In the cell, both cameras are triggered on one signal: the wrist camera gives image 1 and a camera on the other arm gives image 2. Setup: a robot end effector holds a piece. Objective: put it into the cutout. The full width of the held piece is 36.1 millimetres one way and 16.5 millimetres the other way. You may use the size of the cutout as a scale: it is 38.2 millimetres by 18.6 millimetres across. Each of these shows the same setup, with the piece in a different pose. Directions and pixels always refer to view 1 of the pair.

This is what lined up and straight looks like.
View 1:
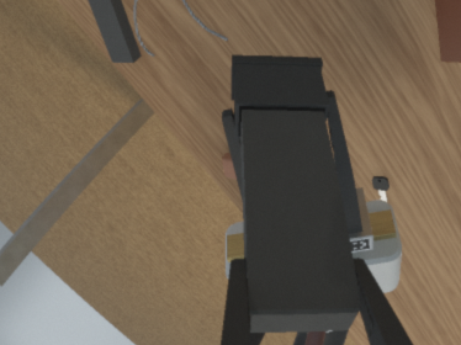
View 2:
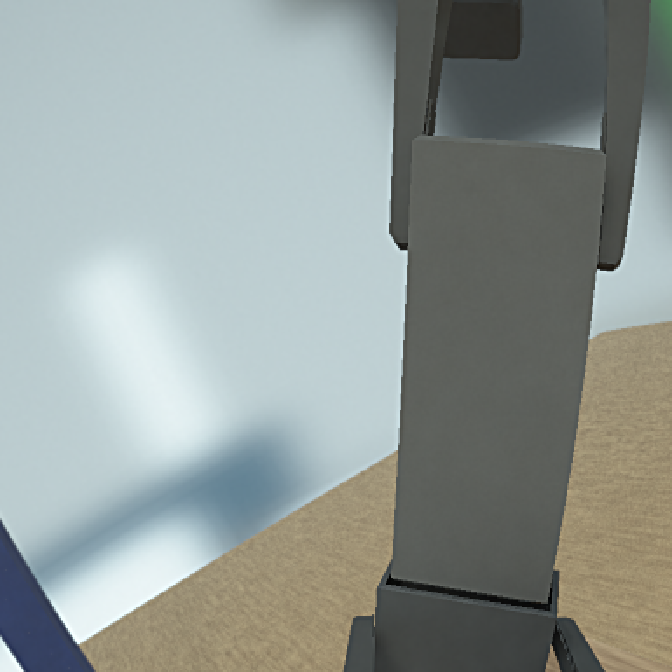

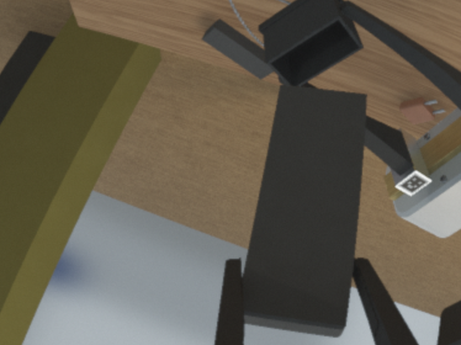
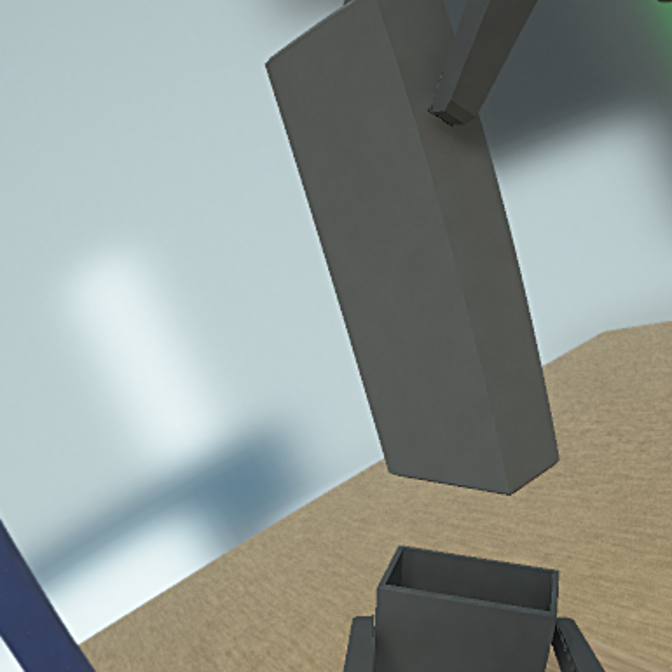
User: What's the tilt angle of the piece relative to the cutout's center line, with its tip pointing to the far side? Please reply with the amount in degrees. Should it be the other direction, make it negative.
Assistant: -10
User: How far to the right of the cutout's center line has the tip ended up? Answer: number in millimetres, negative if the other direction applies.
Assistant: -1.1
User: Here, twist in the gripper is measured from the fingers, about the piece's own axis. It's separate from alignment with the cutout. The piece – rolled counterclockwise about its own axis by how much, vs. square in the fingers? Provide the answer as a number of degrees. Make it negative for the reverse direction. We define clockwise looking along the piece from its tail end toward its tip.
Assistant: +8

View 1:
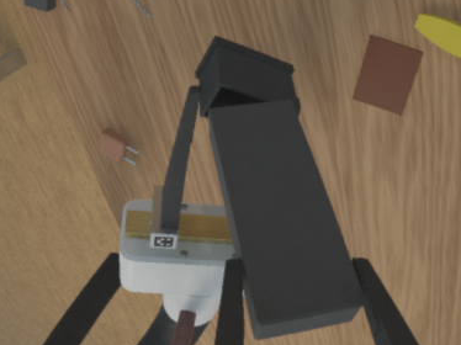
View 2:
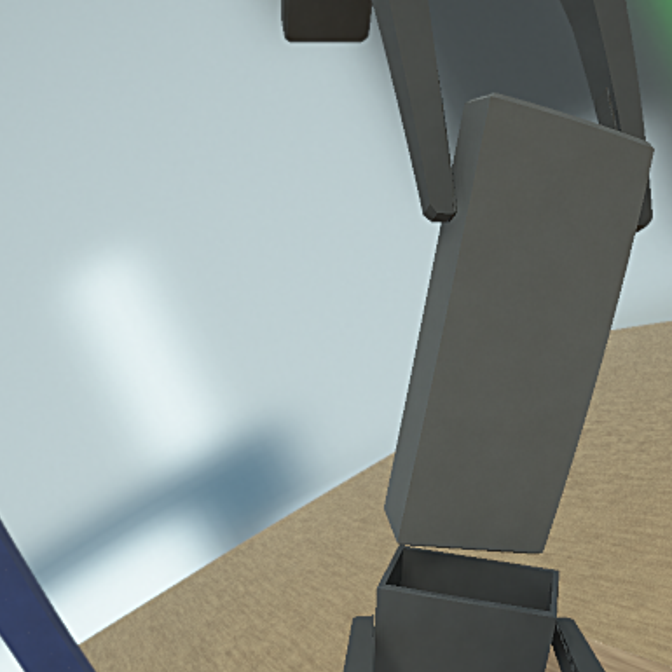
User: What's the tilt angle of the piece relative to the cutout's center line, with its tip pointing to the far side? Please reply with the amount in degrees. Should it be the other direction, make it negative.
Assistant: -4
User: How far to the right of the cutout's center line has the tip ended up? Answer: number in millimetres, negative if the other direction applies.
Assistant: -0.8
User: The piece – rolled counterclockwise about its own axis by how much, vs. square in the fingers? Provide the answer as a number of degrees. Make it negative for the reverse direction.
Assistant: 0

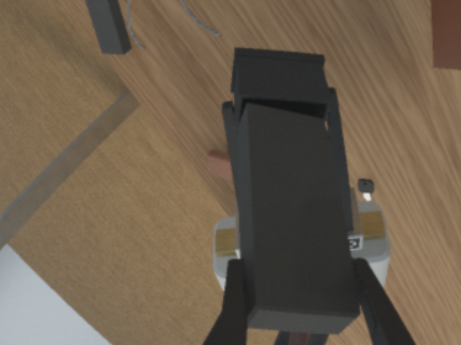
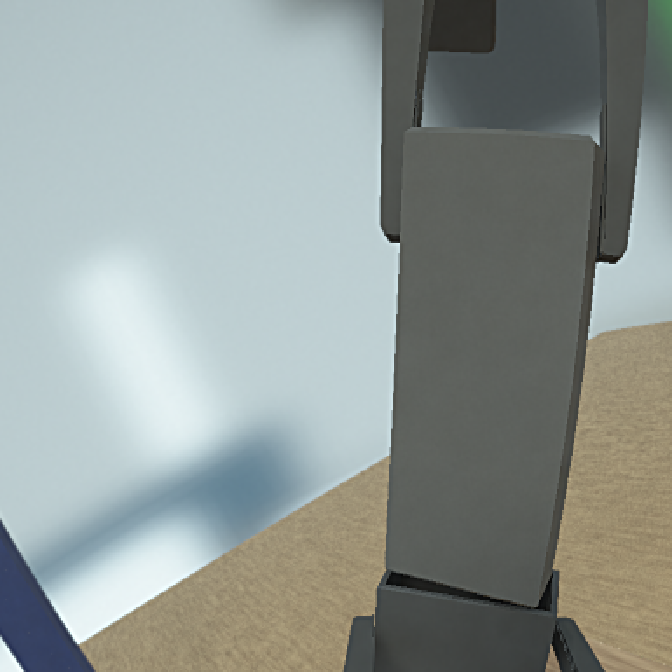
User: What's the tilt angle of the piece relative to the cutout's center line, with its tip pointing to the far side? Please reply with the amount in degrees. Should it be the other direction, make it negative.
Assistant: 0
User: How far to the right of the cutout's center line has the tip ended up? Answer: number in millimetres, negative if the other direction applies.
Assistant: -1.3
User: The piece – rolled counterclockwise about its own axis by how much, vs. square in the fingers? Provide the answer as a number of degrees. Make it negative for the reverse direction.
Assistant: -14

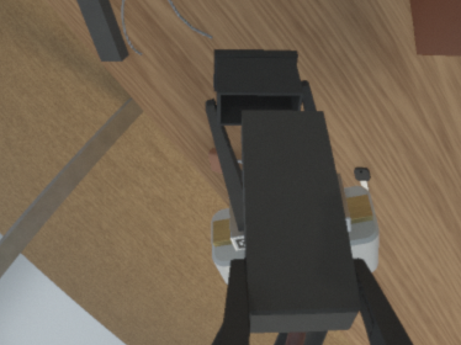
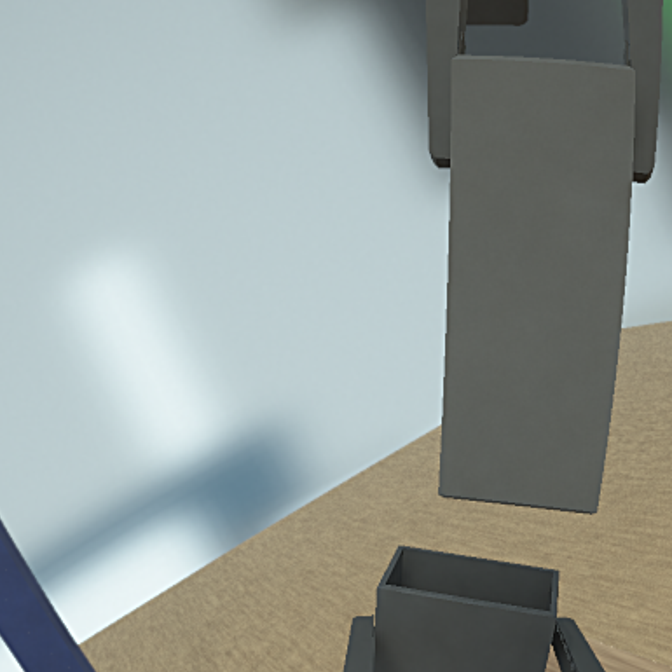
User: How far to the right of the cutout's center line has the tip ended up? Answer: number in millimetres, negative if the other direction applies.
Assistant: +9.3
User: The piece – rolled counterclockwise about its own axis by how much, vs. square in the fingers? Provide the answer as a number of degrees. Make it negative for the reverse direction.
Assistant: +1

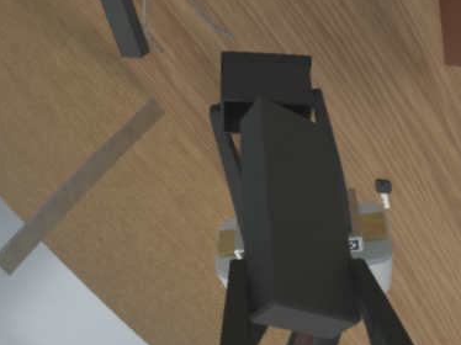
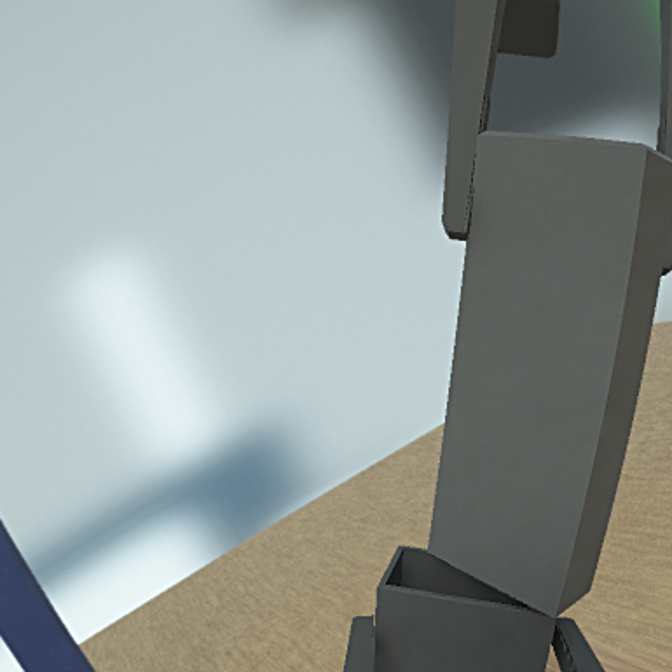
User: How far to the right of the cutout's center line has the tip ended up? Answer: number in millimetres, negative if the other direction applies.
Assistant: +8.0
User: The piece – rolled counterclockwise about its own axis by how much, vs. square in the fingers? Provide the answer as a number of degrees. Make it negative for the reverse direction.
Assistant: -29
